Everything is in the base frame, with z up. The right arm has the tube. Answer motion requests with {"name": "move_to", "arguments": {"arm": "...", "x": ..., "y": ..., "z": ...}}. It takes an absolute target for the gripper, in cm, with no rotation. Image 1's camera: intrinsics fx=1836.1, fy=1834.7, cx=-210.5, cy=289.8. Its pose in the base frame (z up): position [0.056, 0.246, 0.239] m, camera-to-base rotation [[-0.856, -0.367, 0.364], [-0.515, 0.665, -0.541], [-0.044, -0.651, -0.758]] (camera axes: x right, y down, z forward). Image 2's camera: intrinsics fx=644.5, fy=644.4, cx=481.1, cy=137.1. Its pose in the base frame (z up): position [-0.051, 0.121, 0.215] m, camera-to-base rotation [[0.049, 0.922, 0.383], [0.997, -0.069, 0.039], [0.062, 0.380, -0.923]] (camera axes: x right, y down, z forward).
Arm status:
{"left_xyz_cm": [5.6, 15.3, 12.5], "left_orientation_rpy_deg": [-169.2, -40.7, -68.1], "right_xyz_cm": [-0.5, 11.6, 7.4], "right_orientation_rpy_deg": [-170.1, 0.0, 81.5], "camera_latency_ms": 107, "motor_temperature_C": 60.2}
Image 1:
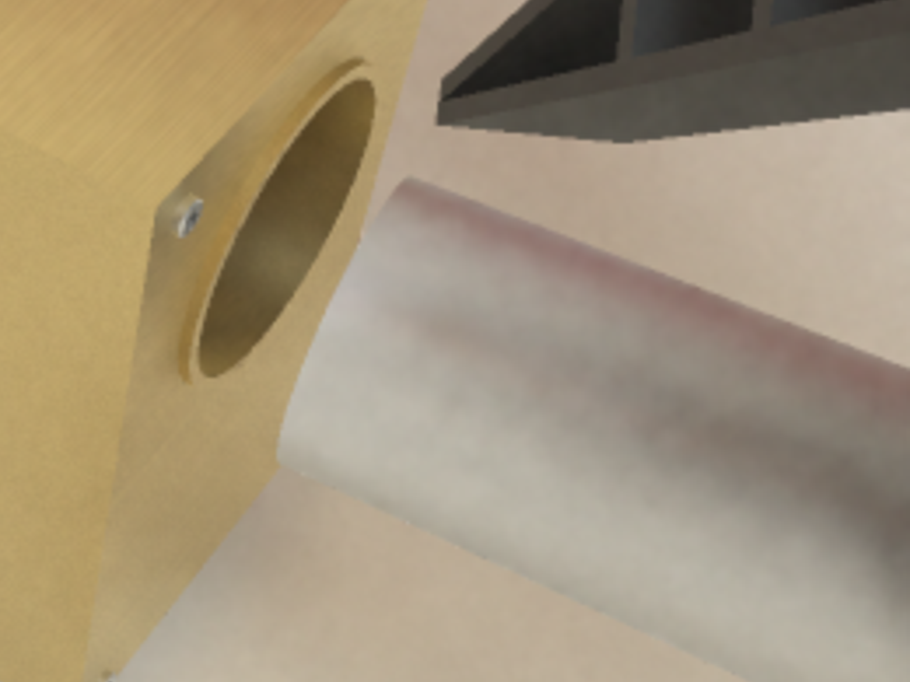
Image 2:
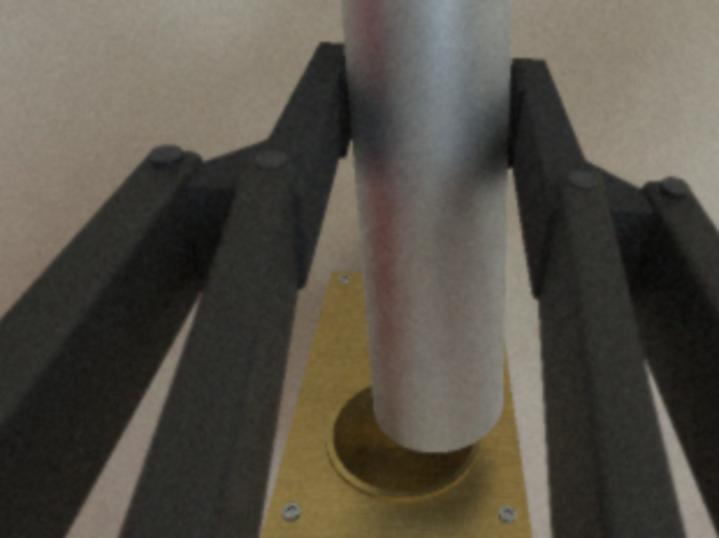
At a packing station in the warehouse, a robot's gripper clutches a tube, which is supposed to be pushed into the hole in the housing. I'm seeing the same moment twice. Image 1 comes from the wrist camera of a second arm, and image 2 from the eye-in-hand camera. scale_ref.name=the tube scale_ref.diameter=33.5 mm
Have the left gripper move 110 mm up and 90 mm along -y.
{"name": "move_to", "arguments": {"arm": "left", "x": 5.6, "y": 6.3, "z": 23.5}}
